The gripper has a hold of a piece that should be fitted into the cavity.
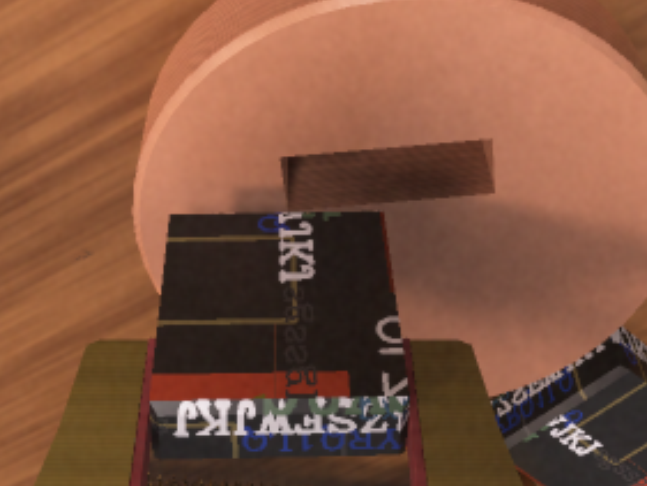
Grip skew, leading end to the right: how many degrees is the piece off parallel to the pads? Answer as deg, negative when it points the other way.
-1
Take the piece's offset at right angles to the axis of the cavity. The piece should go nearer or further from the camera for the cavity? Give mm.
Nearer, 2.7 mm.
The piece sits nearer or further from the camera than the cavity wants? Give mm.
Further, 2.7 mm.
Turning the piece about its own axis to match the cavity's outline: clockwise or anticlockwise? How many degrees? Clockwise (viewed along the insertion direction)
anticlockwise, 7°
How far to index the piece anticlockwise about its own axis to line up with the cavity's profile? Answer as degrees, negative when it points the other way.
7
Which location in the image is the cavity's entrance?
(388, 175)
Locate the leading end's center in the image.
(276, 232)
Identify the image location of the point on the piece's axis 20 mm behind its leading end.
(279, 402)
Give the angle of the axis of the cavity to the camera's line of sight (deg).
45°
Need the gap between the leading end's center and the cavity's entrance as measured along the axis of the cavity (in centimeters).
0.50 cm
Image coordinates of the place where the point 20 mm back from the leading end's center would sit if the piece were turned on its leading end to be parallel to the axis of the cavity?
(274, 403)
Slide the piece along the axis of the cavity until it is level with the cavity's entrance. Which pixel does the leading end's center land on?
(277, 197)
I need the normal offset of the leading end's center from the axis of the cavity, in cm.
1.38 cm
